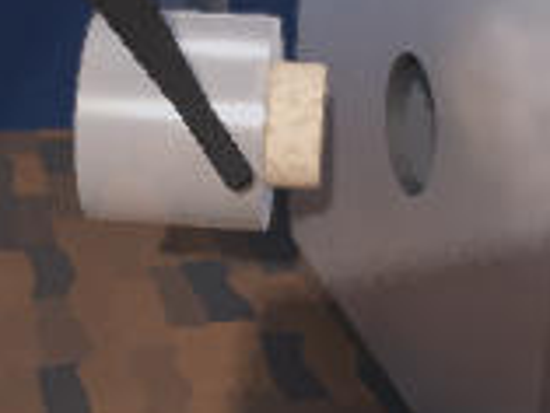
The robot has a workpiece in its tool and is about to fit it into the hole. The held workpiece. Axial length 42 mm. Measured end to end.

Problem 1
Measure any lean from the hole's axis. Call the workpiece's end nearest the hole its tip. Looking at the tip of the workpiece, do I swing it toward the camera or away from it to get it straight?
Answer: Away
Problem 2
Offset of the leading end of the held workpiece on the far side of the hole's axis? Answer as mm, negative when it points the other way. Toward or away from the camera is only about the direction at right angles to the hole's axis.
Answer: +11.9
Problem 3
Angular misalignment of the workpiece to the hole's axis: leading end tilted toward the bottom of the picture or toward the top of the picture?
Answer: down
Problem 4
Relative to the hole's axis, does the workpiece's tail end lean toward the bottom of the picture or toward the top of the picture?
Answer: up
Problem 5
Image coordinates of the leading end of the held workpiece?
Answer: (323, 127)
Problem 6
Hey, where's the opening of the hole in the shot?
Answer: (409, 124)
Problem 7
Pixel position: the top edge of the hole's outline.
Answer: (405, 57)
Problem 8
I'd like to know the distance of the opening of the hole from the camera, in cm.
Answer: 26.2 cm
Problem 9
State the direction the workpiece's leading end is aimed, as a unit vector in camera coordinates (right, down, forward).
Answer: [0.99, 0.06, -0.12]
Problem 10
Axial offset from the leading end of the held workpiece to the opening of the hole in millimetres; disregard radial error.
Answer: 12.2 mm
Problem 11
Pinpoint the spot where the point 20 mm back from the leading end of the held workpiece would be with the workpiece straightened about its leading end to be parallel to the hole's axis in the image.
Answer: (216, 132)
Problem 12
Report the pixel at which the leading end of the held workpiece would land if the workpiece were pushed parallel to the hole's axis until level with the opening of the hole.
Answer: (386, 124)
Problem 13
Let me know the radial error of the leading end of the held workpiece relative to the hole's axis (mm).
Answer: 11.9 mm
